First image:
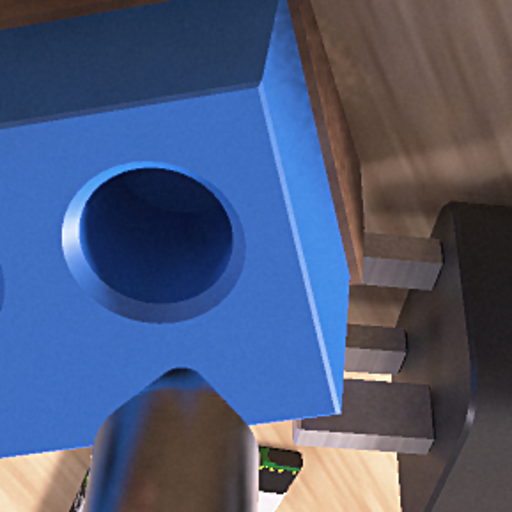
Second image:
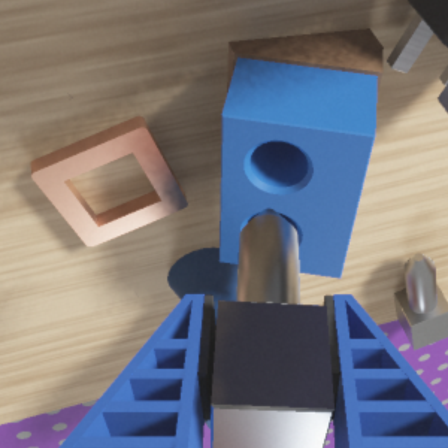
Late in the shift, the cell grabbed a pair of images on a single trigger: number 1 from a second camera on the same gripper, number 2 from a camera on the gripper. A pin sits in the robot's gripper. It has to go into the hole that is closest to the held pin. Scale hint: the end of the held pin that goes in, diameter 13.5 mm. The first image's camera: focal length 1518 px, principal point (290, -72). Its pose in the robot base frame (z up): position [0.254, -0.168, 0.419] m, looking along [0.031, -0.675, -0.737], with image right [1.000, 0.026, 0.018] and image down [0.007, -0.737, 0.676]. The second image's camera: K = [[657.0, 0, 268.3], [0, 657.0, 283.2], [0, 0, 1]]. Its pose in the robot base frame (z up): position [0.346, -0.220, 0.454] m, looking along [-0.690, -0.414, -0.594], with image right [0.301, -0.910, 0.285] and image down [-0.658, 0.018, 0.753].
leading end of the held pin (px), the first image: (182, 386)
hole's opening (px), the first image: (153, 244)
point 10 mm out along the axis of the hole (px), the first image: (137, 299)
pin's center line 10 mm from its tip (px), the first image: (174, 474)
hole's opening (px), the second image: (278, 168)
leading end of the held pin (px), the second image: (268, 215)
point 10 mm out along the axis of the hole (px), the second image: (274, 193)
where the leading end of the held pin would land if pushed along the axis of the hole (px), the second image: (280, 148)
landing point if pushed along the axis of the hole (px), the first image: (216, 234)
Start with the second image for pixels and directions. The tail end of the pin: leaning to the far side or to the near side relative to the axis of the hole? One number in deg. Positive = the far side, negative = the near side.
-3
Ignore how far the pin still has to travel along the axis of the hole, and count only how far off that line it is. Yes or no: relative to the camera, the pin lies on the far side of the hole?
No
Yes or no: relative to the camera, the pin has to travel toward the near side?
No
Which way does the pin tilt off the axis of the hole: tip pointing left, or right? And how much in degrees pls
7 deg left
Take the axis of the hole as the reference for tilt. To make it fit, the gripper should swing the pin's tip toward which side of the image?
Right
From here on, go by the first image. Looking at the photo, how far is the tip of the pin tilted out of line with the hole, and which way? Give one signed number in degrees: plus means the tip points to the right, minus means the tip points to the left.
-5°
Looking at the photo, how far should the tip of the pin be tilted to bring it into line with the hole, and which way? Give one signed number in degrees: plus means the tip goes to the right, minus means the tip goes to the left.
5°
